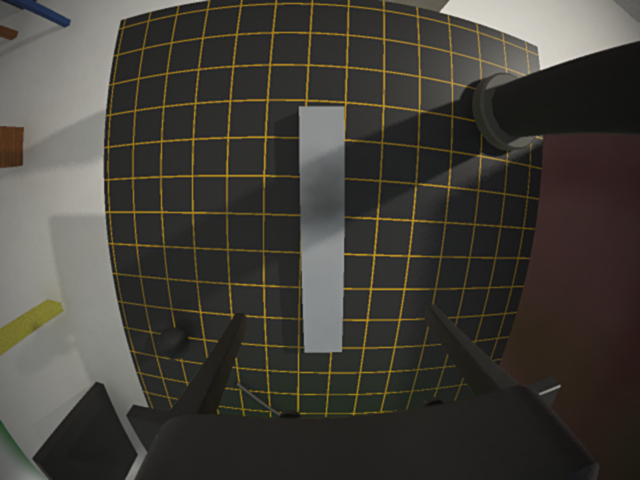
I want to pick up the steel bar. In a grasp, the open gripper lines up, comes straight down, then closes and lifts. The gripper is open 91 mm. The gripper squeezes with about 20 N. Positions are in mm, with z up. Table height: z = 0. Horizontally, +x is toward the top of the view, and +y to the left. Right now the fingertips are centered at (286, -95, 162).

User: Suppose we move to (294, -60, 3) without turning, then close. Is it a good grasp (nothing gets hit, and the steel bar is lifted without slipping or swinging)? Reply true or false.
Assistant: false

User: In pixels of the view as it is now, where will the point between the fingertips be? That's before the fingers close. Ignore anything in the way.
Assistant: (289, 235)

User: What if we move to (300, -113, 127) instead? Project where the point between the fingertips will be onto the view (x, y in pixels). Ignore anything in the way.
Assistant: (362, 268)

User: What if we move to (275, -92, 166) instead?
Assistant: (330, 341)

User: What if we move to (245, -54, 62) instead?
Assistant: (279, 304)

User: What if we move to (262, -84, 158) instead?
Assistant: (313, 354)

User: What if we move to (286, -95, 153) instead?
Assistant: (336, 310)

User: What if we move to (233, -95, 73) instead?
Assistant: (327, 323)

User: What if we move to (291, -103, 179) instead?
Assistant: (357, 327)

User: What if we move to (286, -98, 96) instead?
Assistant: (333, 273)
